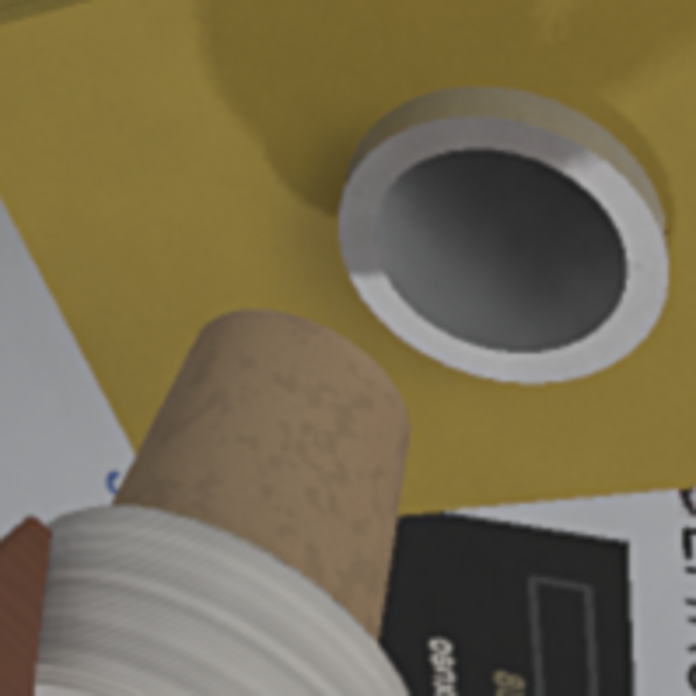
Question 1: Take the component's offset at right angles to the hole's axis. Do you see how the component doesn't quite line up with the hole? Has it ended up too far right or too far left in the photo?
It's ended up too far left.
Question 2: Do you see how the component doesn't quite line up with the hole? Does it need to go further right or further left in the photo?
It needs to go further right.
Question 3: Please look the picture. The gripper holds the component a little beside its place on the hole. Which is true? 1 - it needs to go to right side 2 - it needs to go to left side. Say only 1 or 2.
1
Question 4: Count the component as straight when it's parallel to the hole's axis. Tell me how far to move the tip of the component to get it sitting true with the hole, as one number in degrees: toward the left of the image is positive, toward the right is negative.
5°
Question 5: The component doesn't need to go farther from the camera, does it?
No, it doesn't.
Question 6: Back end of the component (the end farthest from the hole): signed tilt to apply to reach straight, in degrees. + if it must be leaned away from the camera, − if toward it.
-7°
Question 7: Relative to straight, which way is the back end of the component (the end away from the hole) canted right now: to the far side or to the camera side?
Far side
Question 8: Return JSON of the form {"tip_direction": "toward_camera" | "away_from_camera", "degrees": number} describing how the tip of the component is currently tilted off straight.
{"tip_direction": "toward_camera", "degrees": 7}
